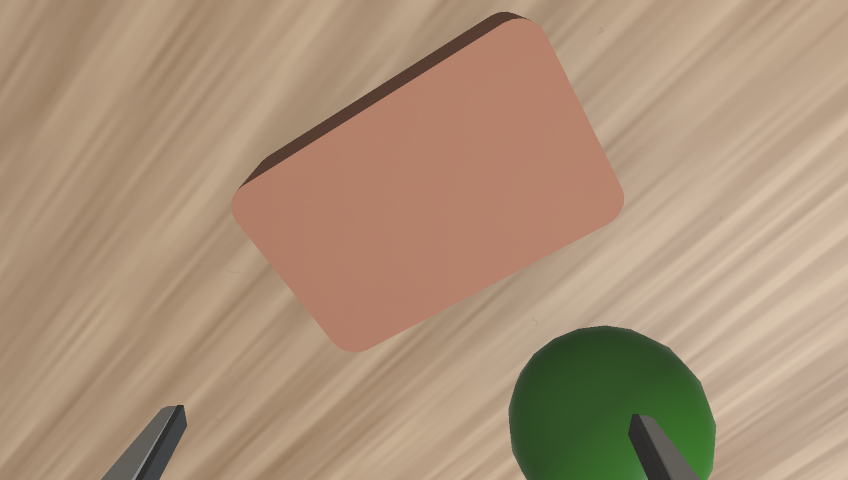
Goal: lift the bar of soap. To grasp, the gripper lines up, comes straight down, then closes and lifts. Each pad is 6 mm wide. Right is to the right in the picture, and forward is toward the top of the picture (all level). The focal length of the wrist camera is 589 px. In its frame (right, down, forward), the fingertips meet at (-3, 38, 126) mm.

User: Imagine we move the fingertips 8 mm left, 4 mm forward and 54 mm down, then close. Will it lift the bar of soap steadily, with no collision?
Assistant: No.

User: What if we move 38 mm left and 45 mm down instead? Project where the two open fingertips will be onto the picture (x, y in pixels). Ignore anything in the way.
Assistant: (106, 307) and (443, 315)

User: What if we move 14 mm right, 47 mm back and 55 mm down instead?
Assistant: (313, 413) and (599, 419)

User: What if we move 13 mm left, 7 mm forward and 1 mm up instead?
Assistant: (118, 390) and (575, 399)
